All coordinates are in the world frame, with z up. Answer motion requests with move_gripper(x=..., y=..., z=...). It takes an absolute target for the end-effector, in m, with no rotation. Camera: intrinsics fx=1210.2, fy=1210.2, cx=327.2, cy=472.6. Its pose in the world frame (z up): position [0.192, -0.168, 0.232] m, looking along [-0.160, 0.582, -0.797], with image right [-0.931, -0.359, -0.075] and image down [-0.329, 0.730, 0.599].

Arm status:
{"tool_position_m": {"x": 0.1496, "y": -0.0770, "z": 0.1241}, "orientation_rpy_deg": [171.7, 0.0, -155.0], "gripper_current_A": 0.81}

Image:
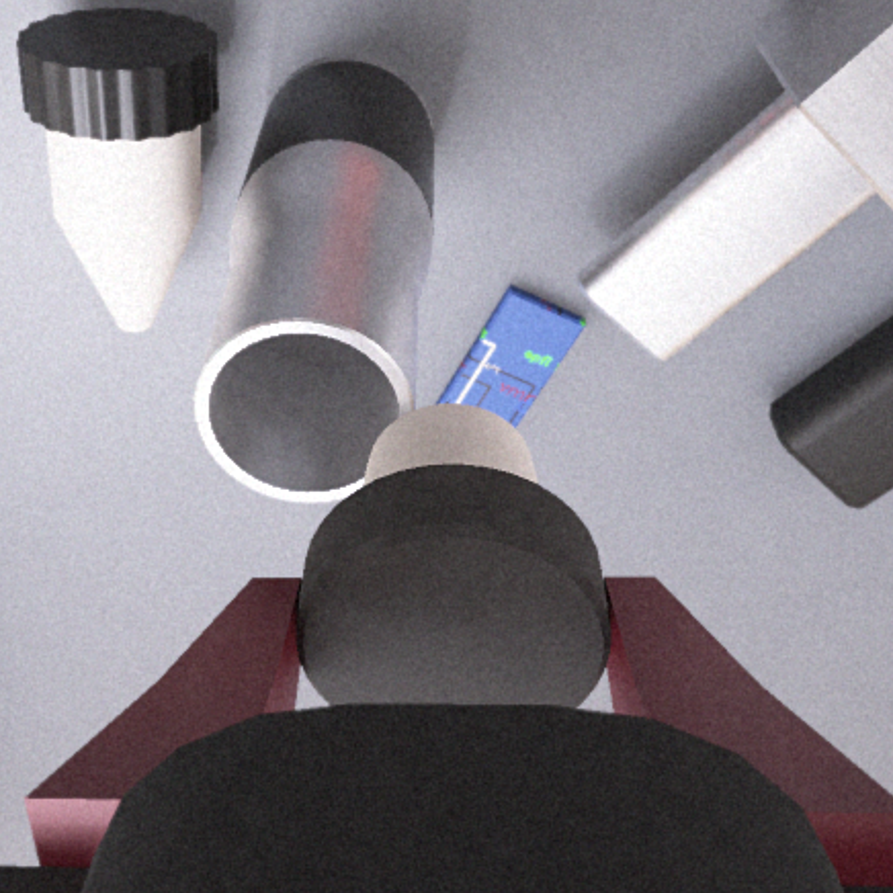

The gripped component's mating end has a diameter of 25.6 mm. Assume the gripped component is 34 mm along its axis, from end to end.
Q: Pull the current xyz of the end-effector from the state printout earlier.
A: {"x": 0.1496, "y": -0.0770, "z": 0.1241}
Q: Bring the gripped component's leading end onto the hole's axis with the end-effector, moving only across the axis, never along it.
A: move_gripper(x=0.1708, y=-0.0763, z=0.1241)
